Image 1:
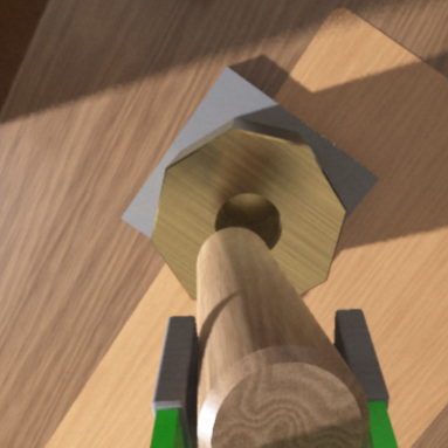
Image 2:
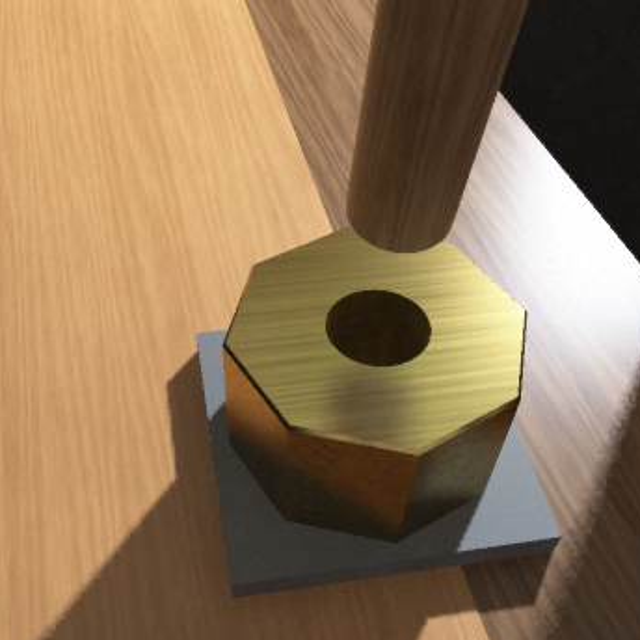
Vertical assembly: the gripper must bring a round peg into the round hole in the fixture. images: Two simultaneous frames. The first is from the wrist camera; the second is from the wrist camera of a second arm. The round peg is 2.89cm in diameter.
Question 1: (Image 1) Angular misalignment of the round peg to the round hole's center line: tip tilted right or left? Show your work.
Tip at (233, 262)
50 mm back along its center line: (247, 305)
If it were straight, that would be at (228, 330)
The difference has a component of 17.9 px right
At about 3.44 px/mm, that's 17.9 / 3.44 = 5.2 mm
Its back end leans asin(5.2 / 50) = 6° that way, so its tip points left
Final answer: left

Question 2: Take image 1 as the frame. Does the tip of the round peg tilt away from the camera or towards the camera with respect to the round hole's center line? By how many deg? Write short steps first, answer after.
Tip at (233, 262)
50 mm back along its center line: (247, 305)
If it were straight, that would be at (228, 330)
The difference has a component of 24.1 px towards the camera
At about 3.15 px/mm, that's 24.1 / 3.15 = 7.7 mm
Its back end leans asin(7.7 / 50) = 9° that way, so its tip points away from the camera
Final answer: away, 9 degrees

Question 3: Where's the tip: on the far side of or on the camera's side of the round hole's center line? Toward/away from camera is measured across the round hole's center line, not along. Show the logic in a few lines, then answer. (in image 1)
Image 1: tip at (233, 262), round hole at (248, 226)
Image 2: tip at (398, 214), round hole at (378, 326)
Let g be the gap along the axis, d the offset away from image 1's camera, and s the offset to the right in image 1
s ≈ -5.6 mm
In image 1 it looks 14.3 mm out along the axis: 0.32 g + 0.95 d + 0.04 s = 14.3
In image 2 it looks 29.9 mm out along the axis: 0.7 g + 0.43 d - 0.57 s = 29.9
Solving: g = 36.3 mm, d = 3.1 mm
Final answer: far side

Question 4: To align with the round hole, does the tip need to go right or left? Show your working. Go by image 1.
Tip at (233, 262), round hole at (248, 226)
Gap along the axis ≈ 36.2 mm
Pushed straight in, it lands at (236, 231)
Its miss has a component of 11.8 px left
Scale that way ≈ 2.13 px/mm
Offset = 11.8 / 2.13 = 5.5 mm
Final answer: right
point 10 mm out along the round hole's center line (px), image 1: (248, 233)
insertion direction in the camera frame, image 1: [0.01, -0.20, 0.98]
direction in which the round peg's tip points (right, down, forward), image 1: [-0.10, -0.05, 0.99]
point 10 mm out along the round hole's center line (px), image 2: (381, 302)
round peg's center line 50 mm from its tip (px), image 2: (438, 52)
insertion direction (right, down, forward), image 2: [-0.02, 0.58, 0.81]
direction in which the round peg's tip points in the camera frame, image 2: [-0.05, 0.43, 0.90]
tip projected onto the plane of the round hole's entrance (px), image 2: (383, 312)

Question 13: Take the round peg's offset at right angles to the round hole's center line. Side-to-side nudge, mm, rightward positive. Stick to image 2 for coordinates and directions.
-0.9 mm
